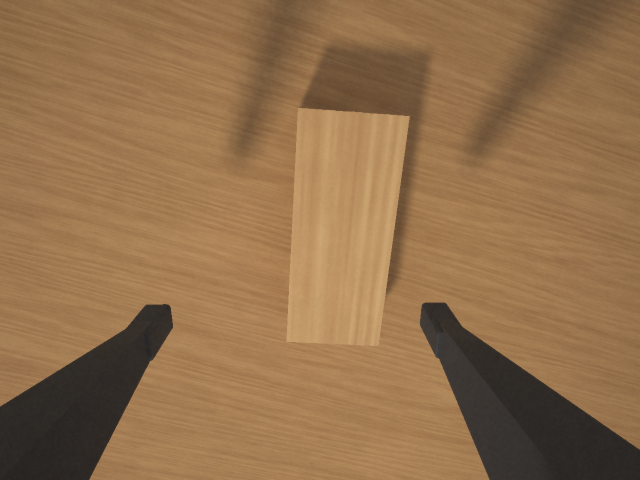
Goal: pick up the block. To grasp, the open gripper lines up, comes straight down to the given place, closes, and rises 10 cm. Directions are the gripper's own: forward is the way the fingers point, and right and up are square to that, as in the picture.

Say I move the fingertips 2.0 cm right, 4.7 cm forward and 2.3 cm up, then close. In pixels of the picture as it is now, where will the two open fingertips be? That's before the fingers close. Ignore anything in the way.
(236, 230) and (438, 229)

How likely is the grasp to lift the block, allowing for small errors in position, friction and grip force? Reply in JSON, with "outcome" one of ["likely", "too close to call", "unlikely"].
{"outcome": "likely"}
